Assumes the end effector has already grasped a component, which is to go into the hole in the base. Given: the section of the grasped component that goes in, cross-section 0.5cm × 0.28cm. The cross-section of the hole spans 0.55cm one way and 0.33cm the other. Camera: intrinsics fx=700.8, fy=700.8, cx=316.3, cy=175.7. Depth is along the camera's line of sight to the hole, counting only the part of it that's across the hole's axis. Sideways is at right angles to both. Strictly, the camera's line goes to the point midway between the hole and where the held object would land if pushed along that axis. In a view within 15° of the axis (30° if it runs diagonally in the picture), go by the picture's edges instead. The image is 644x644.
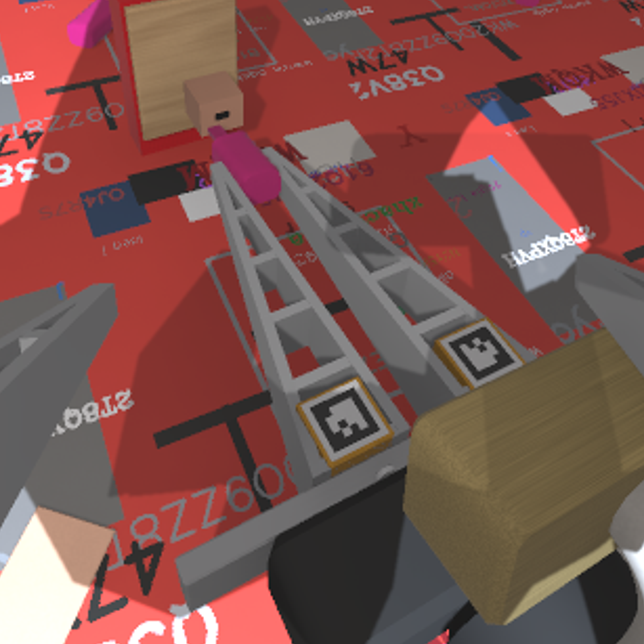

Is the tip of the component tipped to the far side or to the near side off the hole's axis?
Far side
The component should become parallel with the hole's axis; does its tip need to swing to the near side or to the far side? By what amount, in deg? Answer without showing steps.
Near side, 8°
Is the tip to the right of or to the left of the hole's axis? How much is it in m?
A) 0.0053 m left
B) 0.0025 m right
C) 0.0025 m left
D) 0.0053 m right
A
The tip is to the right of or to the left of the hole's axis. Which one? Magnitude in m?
Left, 0.0053 m
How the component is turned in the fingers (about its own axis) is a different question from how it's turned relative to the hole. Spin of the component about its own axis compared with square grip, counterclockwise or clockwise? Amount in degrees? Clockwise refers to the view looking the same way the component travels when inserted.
Can't tell exactly from this view: probably between 38° clockwise and 11° counterclockwise. I'd look again from closer, or from another side.
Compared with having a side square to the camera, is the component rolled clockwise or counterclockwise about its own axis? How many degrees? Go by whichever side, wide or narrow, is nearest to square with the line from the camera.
Unclear from this view: probably between 63° clockwise and 13° clockwise. A closer look or another angle would help.
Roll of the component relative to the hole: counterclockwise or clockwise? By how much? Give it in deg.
Can't tell exactly from this view: somewhere between 39° clockwise and 11° counterclockwise. I'd look again from closer, or from another side.
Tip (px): (214, 129)
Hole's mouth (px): (222, 115)
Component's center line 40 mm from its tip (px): (259, 183)
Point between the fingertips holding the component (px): (240, 162)
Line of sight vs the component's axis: 35°
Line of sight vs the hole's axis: 43°
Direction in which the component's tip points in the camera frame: [-0.48, -0.50, 0.72]
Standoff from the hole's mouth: 0.0046 m
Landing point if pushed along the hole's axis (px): (209, 122)
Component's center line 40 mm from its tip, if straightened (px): (259, 197)
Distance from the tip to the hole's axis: 0.0054 m
